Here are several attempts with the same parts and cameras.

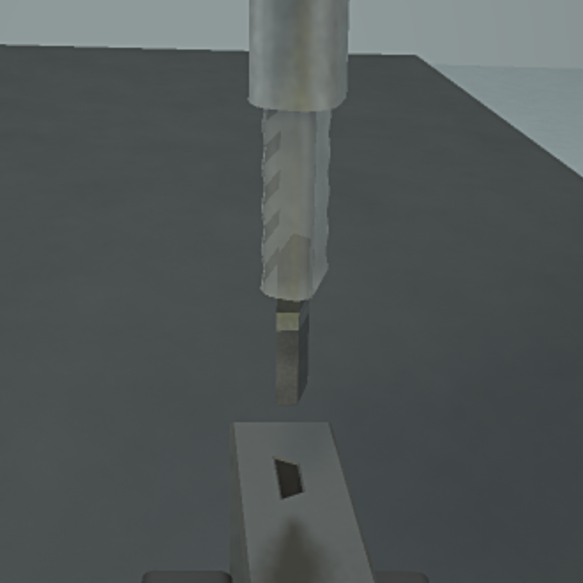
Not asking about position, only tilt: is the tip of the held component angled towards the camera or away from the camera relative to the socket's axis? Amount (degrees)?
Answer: 0 degrees
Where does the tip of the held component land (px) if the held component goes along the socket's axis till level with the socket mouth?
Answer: (291, 503)

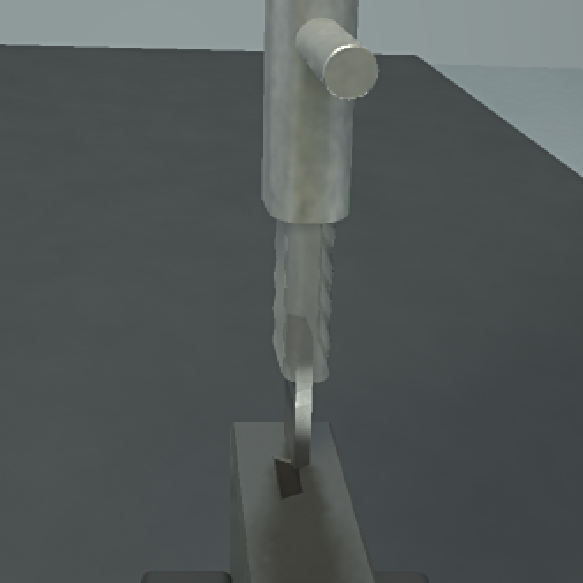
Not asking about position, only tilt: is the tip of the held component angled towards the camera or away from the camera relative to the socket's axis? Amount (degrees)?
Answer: Away, 3 degrees
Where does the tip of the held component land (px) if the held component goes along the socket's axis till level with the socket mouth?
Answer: (297, 455)

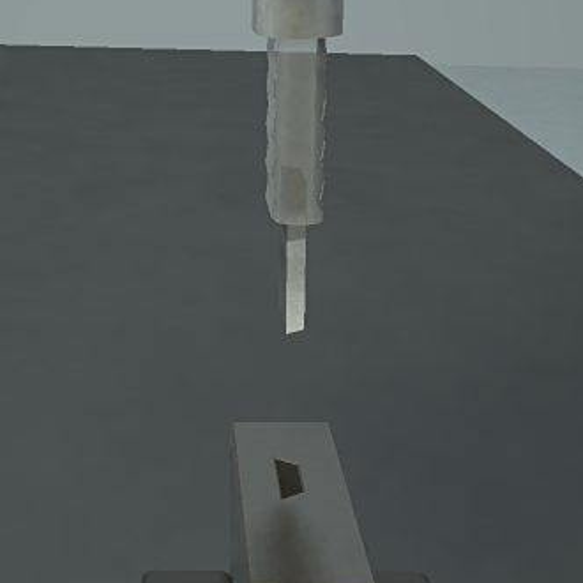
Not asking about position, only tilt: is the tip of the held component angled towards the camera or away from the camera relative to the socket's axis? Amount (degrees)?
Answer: 0 degrees
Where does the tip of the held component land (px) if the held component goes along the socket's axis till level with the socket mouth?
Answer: (289, 476)

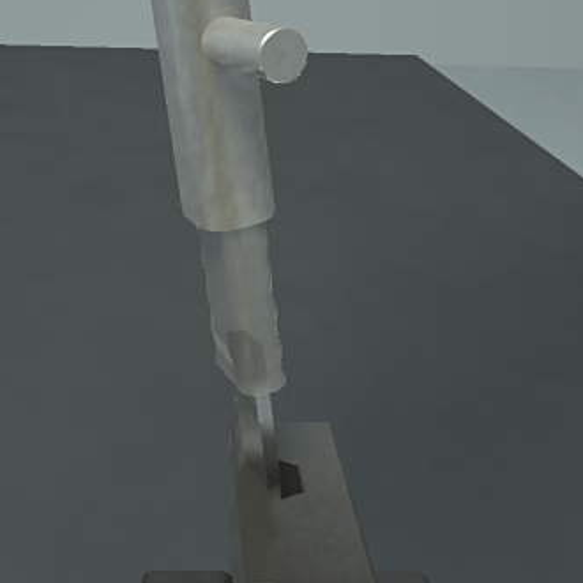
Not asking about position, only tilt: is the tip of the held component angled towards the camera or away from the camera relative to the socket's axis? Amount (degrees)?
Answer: Away, 1 degree
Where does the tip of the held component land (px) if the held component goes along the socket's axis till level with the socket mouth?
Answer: (264, 475)

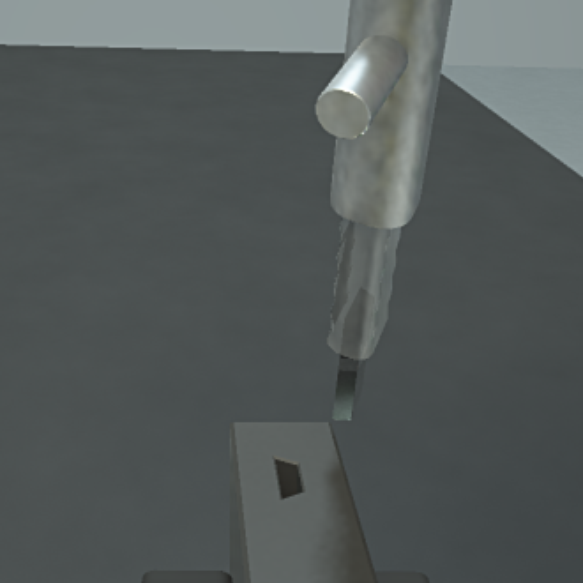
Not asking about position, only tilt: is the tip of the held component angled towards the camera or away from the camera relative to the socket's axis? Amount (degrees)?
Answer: Away, 15 degrees
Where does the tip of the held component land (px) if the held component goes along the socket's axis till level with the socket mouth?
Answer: (347, 419)

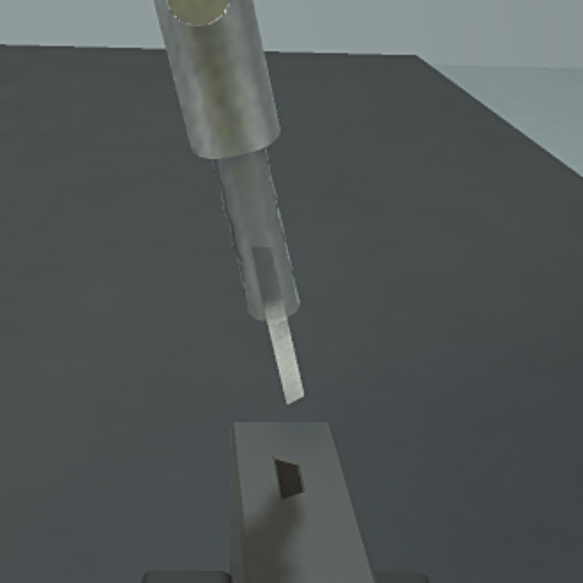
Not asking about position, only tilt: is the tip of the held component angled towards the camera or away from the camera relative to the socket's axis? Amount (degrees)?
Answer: Away, 12 degrees
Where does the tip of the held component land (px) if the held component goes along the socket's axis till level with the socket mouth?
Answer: (290, 476)

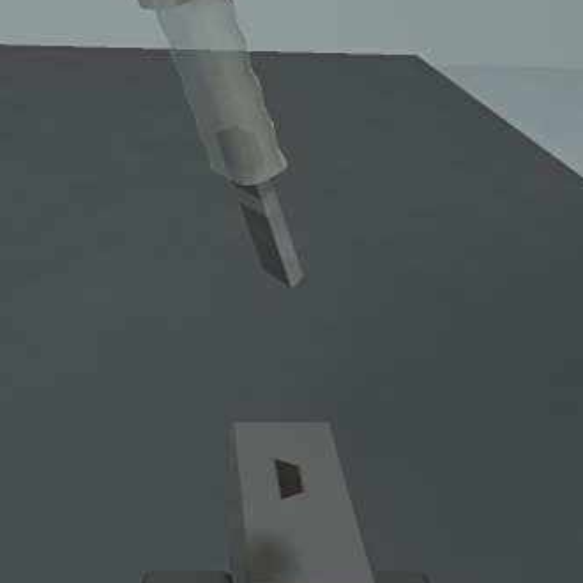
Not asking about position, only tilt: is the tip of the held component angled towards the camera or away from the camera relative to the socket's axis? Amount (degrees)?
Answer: Away, 6 degrees
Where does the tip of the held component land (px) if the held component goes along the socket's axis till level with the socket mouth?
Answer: (282, 486)
